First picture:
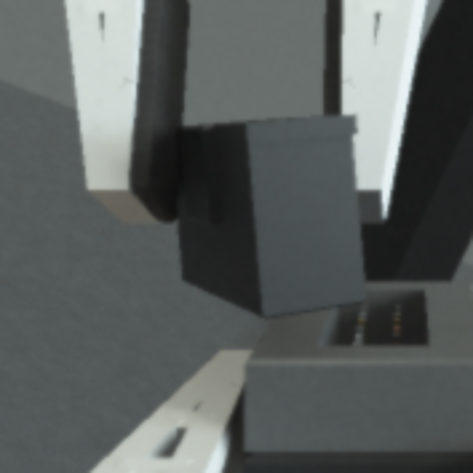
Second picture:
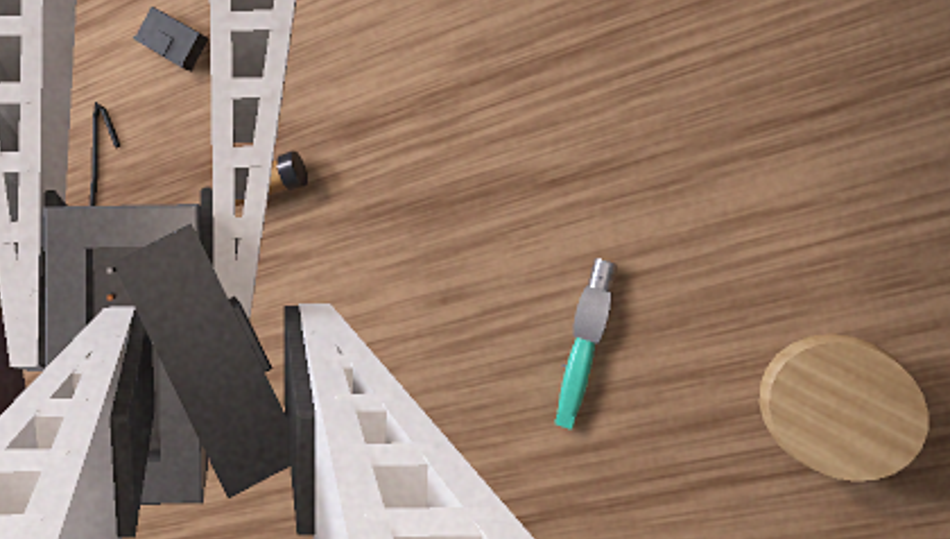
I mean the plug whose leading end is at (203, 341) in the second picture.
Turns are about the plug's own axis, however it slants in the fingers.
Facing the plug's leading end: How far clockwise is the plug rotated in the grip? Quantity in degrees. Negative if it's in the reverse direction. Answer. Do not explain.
25.2
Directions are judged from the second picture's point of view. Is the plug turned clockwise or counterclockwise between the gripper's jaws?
counterclockwise
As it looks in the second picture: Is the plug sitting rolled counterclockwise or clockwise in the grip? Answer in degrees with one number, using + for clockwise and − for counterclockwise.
-25.2
